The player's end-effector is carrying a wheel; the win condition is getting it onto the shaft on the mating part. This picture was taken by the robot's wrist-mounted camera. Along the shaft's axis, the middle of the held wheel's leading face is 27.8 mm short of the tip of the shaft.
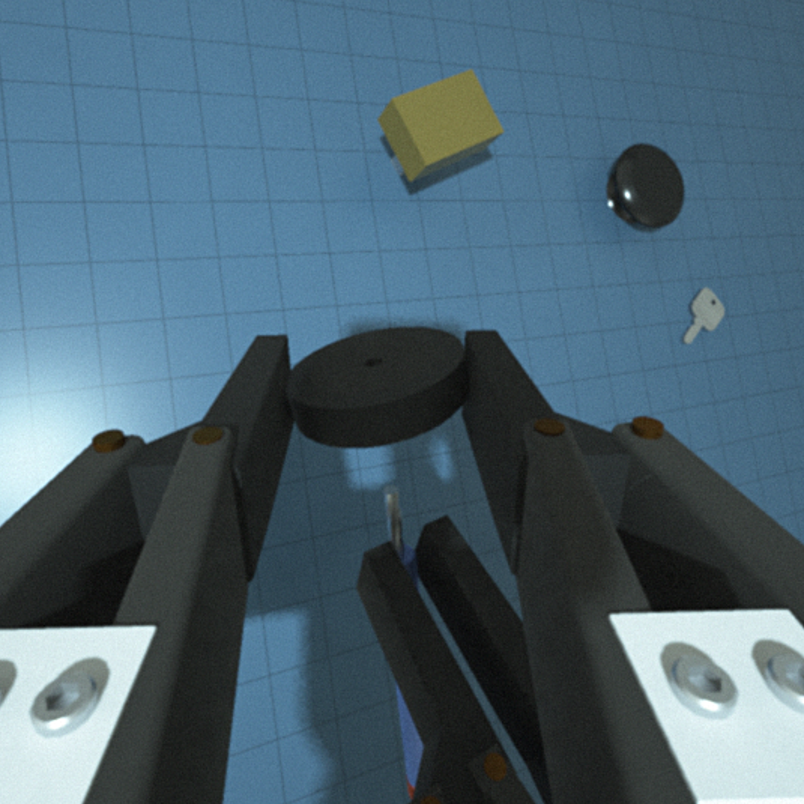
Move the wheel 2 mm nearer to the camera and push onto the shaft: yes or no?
No. That move goes the wrong way. Swing the wheel's rear end 6 degrees to the right, pivoting on its leading end. Shift the wheel 2 mm further from the camera. Then guide it straight on.
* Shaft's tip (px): (391, 489)
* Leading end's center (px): (382, 400)
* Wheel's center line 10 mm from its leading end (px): (373, 363)
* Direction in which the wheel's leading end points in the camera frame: [0.20, 0.90, 0.39]
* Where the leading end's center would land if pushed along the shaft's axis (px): (392, 495)
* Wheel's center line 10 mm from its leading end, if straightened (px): (378, 362)
